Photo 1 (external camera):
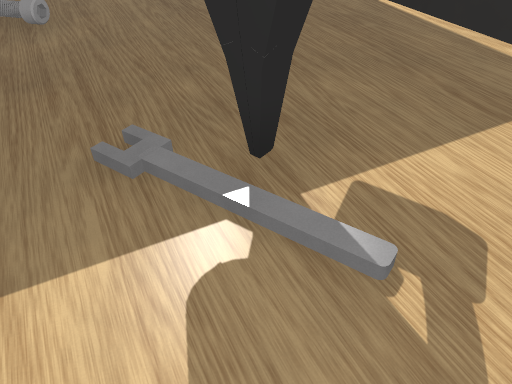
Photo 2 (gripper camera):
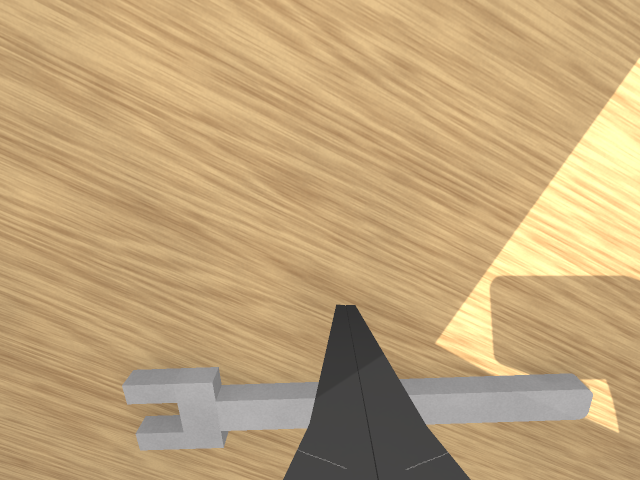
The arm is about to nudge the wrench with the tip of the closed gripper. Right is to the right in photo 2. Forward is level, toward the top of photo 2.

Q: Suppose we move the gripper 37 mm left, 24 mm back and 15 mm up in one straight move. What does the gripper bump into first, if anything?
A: Nothing
